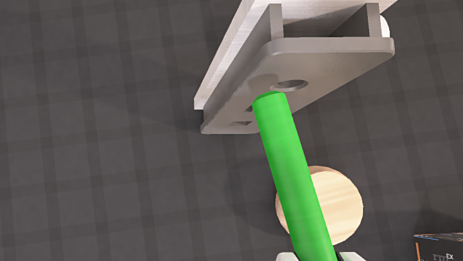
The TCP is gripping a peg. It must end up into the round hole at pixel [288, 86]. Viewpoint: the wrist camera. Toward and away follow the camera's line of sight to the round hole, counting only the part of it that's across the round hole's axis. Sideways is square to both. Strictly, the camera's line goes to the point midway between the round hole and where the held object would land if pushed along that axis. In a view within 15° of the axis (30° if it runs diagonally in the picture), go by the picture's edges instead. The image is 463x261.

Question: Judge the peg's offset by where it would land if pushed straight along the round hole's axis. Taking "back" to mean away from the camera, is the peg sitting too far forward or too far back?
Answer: too far forward
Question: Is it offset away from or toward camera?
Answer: Toward
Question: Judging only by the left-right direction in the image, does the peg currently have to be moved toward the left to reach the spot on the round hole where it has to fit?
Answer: No
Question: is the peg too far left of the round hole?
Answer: yes
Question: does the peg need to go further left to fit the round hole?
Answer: no
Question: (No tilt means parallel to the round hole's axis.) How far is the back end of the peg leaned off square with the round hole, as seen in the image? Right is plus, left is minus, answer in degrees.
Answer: 12°
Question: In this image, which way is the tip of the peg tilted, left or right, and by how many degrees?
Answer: Left, 12 degrees
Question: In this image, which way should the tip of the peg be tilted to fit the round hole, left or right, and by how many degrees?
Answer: Right, 12 degrees
